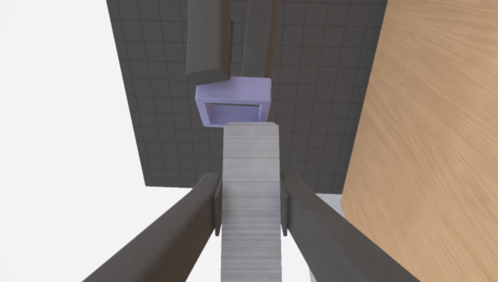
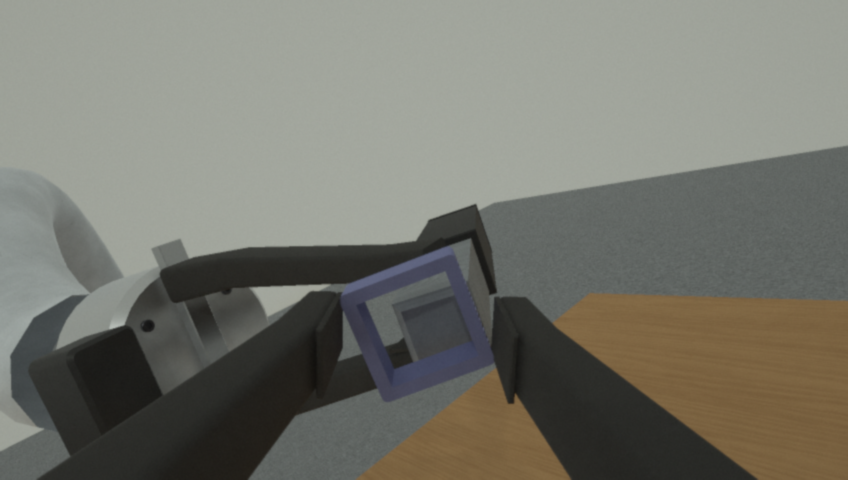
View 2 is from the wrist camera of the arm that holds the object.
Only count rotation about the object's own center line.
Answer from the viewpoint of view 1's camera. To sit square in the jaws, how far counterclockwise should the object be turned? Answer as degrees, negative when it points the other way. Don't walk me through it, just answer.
23

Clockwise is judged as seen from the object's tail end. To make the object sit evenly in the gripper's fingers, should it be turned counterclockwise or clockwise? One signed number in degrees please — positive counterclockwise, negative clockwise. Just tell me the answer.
-23

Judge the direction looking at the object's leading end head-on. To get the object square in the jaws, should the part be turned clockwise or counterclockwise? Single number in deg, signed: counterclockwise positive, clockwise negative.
23

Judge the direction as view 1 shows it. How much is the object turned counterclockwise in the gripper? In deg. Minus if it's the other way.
-23
